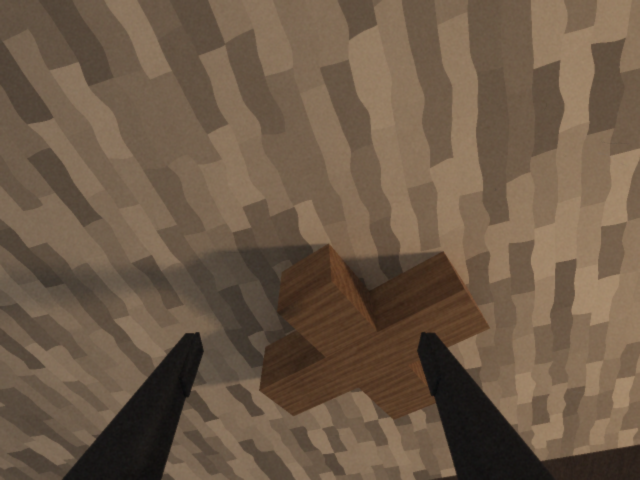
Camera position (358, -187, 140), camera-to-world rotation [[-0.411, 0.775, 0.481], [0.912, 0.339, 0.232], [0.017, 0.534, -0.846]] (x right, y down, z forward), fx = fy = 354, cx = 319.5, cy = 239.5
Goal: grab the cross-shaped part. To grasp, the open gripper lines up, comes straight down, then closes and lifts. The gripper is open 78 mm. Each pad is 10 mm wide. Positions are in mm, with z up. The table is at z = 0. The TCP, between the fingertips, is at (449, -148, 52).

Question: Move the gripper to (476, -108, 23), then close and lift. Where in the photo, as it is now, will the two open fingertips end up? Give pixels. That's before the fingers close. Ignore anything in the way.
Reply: (284, 353) and (442, 353)

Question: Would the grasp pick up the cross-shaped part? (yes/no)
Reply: yes

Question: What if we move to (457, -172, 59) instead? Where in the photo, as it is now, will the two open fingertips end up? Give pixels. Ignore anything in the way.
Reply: (118, 354) and (350, 354)

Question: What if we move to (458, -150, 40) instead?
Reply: (197, 332) and (393, 332)
